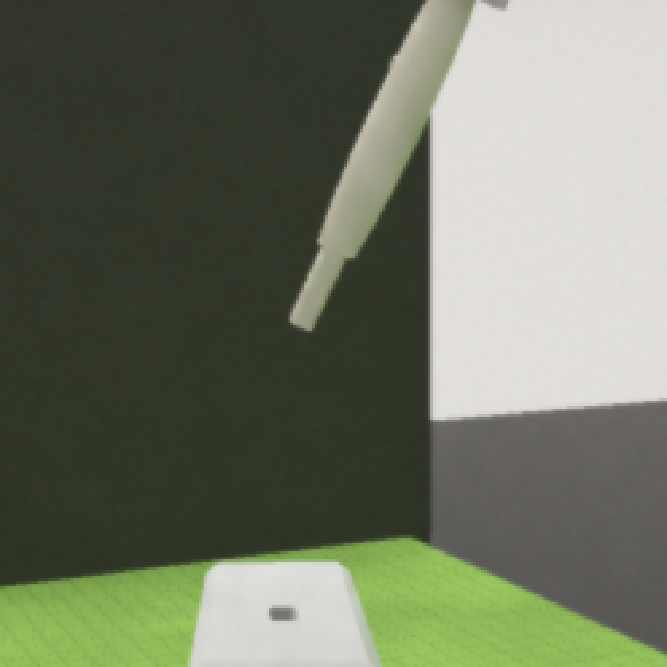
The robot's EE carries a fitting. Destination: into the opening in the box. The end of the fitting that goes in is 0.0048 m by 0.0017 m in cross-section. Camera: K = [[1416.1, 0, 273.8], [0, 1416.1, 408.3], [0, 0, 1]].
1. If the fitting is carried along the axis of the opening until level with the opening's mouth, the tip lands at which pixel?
x=302, y=619
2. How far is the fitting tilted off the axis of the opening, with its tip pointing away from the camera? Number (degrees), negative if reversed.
14
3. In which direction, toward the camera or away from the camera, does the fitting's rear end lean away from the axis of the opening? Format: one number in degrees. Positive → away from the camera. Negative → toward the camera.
-14
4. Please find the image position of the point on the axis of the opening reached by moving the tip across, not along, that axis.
x=282, y=319
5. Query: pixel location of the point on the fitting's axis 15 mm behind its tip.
x=392, y=127
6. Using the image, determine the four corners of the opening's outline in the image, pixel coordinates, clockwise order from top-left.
x=269, y=606, x=295, y=606, x=297, y=621, x=269, y=621
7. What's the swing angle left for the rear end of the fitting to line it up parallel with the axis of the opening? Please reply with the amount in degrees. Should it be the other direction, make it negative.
24
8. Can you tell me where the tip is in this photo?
x=302, y=319
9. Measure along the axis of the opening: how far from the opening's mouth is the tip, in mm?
21.8 mm
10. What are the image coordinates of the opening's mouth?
x=283, y=613
